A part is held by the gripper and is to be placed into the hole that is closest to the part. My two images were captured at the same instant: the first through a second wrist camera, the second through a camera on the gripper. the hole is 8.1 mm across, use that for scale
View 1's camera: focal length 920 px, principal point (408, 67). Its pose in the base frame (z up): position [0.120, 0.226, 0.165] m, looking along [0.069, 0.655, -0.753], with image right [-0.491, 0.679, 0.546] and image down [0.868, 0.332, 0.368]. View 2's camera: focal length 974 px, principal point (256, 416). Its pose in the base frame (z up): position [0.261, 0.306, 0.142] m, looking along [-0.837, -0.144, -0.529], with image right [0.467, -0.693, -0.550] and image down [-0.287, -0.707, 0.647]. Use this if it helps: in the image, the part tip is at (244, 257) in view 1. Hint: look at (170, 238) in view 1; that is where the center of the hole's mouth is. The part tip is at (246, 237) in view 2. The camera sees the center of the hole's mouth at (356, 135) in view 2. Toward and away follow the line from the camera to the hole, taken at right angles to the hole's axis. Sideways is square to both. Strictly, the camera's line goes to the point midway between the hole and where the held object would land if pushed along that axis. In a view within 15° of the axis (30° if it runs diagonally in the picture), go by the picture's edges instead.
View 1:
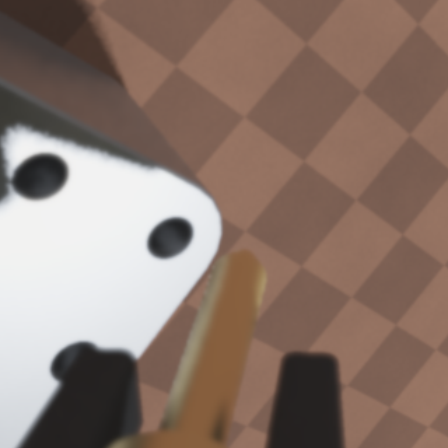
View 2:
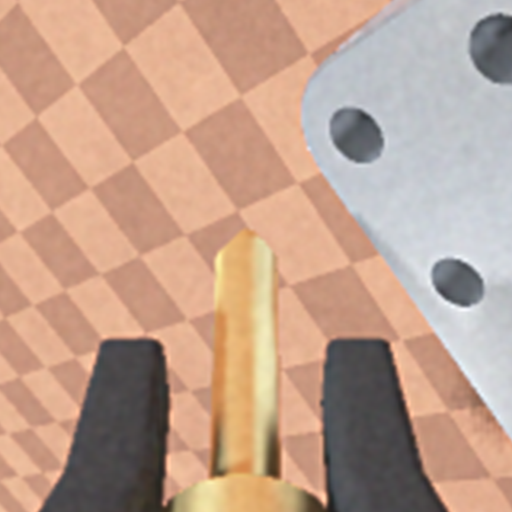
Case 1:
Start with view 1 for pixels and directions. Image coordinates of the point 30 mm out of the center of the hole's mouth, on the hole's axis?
(249, 351)

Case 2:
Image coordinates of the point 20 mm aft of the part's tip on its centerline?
(217, 351)

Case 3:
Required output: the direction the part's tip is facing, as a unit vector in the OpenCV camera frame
[0.00, -0.39, 0.92]

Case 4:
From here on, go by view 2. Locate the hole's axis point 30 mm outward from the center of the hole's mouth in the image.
(224, 267)

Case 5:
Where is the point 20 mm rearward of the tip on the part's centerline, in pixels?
(245, 358)

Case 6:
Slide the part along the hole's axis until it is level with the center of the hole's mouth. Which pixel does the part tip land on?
(321, 163)

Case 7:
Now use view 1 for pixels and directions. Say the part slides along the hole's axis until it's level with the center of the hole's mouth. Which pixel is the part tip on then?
(196, 196)

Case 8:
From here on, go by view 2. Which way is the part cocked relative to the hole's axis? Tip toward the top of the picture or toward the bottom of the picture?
Up

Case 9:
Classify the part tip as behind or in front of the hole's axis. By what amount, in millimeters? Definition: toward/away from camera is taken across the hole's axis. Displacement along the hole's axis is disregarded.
8 mm behind

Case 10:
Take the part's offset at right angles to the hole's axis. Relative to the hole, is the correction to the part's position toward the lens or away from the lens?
Toward the lens

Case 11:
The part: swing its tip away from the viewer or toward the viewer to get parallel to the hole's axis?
Toward

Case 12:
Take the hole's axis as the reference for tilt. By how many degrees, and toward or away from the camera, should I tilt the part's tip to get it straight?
18 degrees, toward the camera.

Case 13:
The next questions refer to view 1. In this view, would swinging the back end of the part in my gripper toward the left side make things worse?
Yes
